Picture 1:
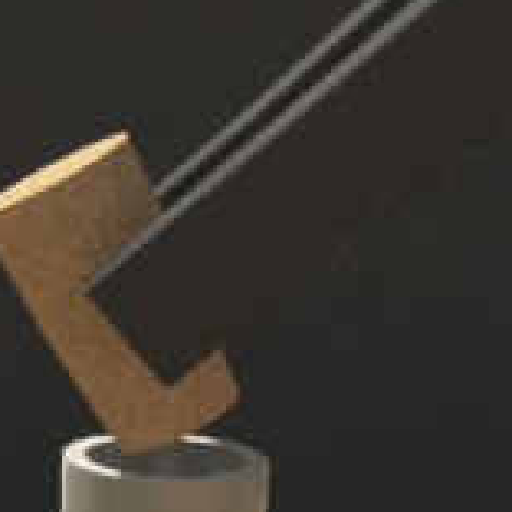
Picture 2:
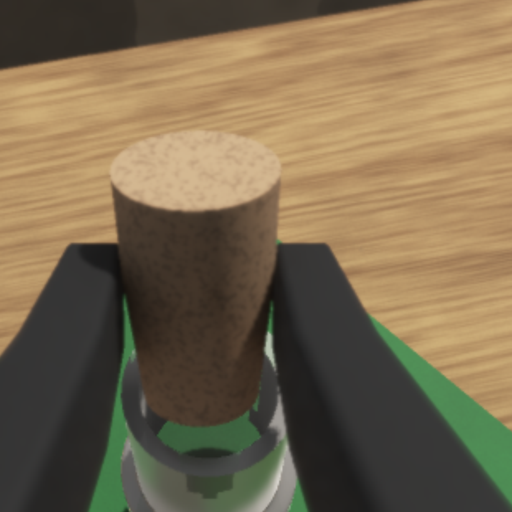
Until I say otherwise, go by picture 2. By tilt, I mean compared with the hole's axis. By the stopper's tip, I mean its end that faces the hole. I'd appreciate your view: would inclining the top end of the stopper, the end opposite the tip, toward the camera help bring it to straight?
Yes
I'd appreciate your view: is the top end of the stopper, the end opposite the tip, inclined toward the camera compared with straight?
No
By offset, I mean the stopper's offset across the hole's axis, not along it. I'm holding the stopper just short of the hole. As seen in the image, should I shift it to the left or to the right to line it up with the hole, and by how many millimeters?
To the right, 1.2 mm
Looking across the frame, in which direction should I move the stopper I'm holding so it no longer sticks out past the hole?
To the right.
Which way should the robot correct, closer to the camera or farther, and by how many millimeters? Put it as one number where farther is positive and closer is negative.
+1.7 mm
